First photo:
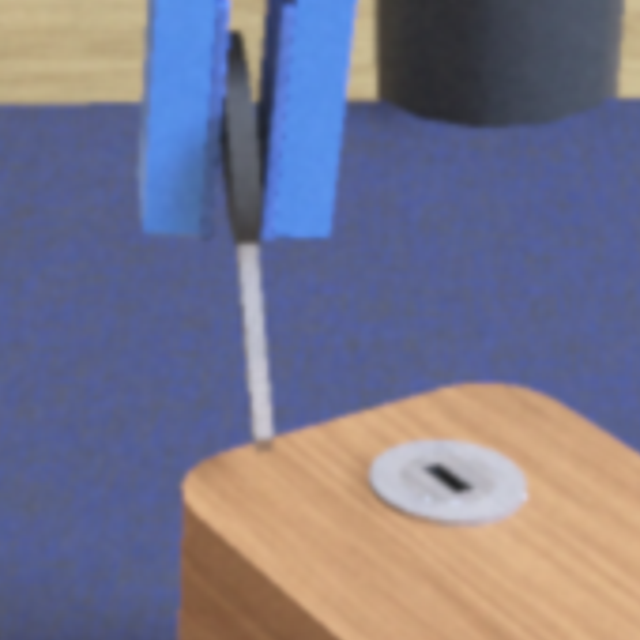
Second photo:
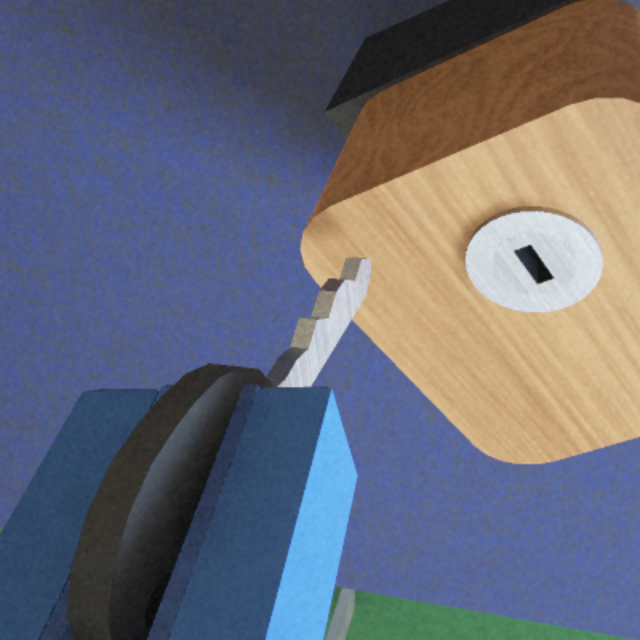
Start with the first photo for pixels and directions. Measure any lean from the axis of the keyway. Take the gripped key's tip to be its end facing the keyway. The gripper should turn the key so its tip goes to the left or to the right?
So the tip goes to the left.
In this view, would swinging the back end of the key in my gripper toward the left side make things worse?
Yes
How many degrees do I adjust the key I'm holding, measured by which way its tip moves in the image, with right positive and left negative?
-8°
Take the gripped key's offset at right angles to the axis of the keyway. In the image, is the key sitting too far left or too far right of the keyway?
Left
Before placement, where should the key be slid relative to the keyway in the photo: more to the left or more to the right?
It should be slid more to the right.
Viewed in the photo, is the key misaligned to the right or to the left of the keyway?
Left
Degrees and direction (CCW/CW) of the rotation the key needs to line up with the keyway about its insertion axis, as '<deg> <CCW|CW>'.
28 CCW
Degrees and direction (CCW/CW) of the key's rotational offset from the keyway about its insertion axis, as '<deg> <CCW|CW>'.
28 CW
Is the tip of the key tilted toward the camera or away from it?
toward
